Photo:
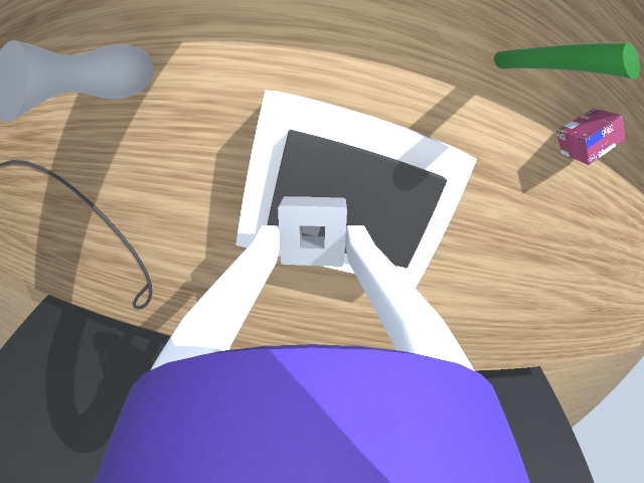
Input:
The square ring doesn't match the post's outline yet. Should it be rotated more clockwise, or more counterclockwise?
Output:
It should be rotated more clockwise.
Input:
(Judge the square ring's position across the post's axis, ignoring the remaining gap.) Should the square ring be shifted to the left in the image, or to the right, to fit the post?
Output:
It should be shifted to the left.
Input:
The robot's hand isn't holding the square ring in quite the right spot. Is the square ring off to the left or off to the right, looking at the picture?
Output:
It's off to the right.
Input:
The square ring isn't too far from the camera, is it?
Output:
No, it isn't.
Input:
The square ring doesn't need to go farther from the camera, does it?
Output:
Yes, it does.
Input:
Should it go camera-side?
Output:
No.
